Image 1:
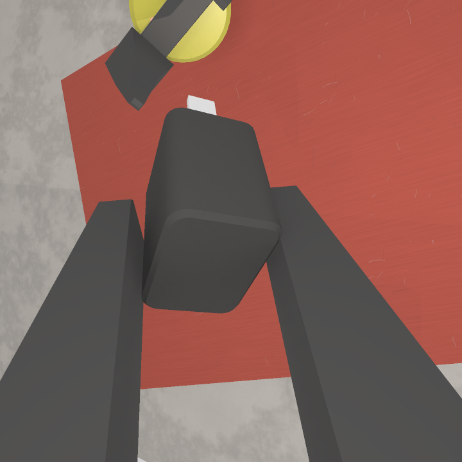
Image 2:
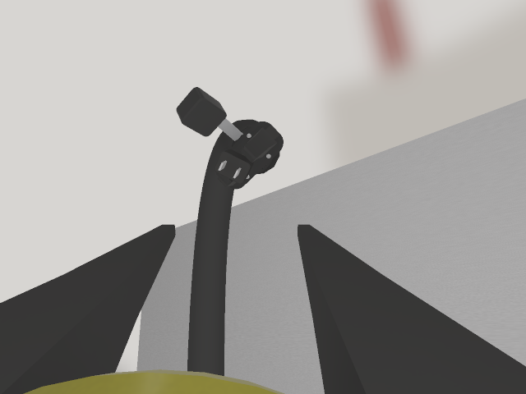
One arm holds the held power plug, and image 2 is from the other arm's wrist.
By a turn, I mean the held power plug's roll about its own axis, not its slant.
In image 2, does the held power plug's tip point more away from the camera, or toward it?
Toward

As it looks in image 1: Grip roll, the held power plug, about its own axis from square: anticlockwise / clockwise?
Clockwise
